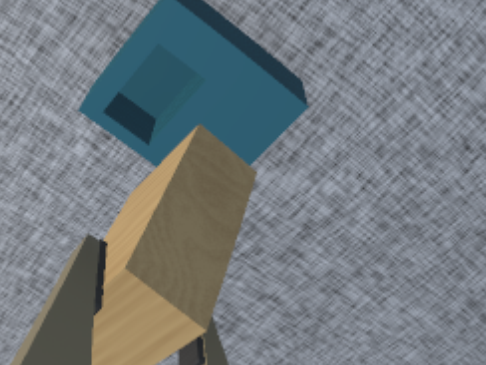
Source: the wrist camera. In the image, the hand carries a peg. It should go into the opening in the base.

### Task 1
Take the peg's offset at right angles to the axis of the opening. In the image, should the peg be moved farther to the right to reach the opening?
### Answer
No

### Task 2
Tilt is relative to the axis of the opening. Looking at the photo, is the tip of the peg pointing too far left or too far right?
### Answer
It's pointing too far right.

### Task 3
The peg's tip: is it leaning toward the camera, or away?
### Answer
toward

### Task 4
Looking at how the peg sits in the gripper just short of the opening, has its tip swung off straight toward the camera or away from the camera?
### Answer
Its tip has swung 4° toward the camera.

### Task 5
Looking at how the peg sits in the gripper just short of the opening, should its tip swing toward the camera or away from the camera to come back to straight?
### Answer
Its tip should swing 4° away from the camera.
